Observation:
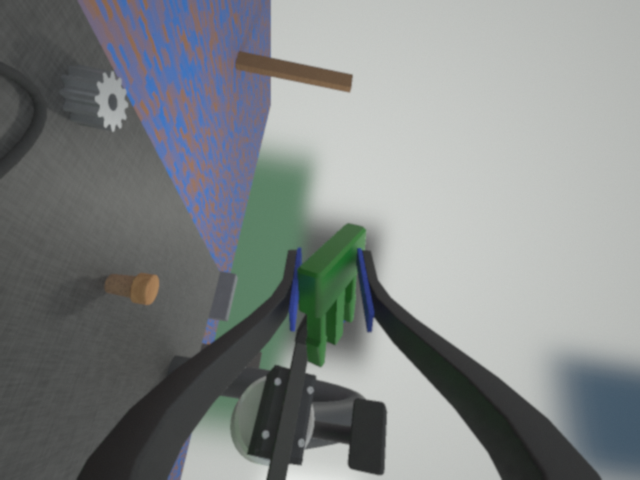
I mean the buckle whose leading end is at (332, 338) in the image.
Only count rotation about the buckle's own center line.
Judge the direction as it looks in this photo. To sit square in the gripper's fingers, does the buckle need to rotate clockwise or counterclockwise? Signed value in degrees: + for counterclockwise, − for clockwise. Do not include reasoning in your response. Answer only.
28
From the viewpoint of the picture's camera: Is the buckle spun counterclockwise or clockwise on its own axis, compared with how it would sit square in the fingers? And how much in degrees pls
Clockwise, 28°
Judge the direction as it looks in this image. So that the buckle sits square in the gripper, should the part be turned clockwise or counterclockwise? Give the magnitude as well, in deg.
Counterclockwise, 28°
